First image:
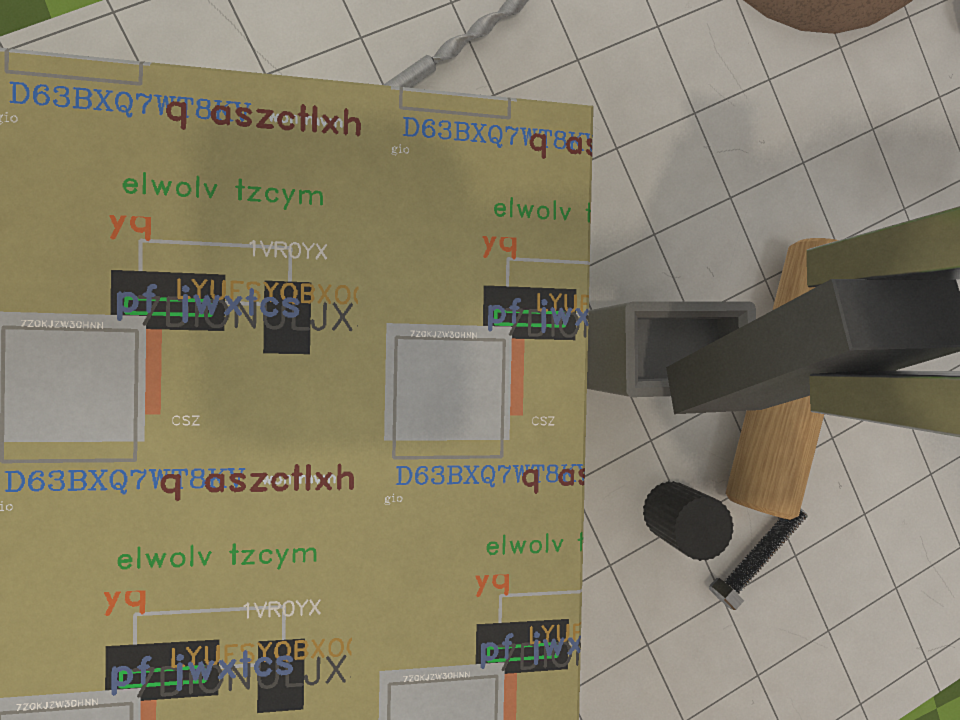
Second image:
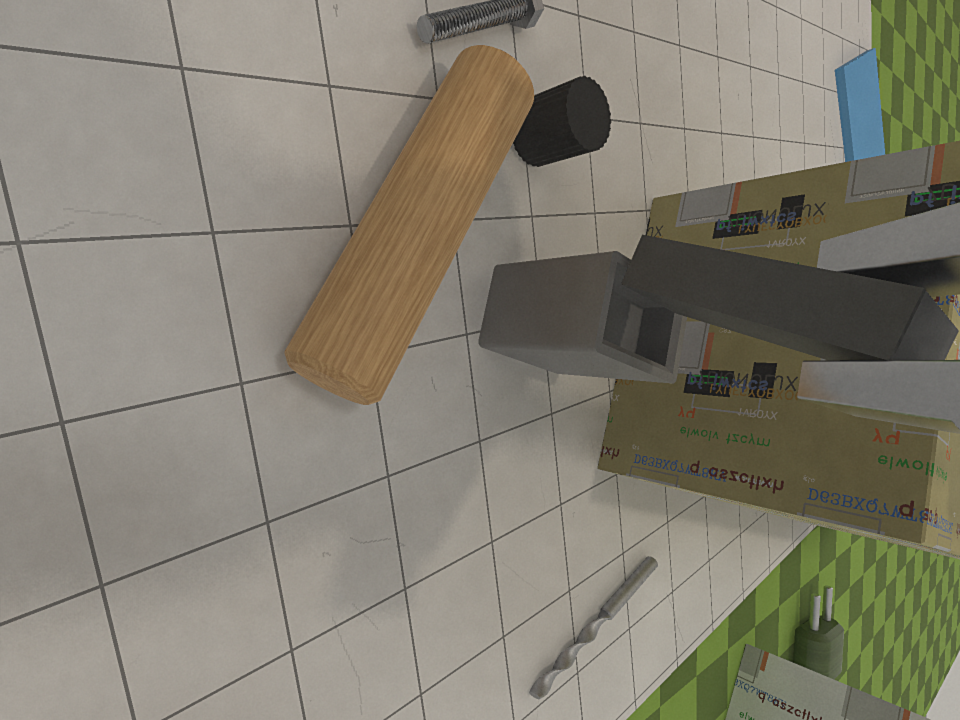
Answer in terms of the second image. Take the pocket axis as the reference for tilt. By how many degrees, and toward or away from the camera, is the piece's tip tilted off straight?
6.4 degrees, away from the camera.
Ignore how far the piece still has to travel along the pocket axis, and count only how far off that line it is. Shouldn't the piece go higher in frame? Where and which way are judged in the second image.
No
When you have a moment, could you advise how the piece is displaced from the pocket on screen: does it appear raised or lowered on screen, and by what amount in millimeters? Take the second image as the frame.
Raised, 10.6 mm
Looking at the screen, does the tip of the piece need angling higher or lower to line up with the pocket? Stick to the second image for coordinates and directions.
Lower
